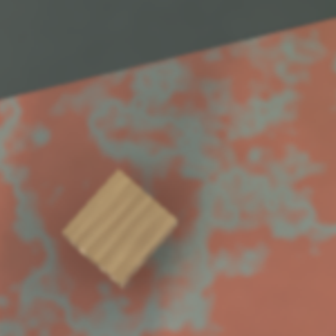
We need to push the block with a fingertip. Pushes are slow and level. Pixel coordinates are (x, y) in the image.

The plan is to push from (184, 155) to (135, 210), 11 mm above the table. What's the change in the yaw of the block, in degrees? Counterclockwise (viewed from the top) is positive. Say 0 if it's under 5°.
0
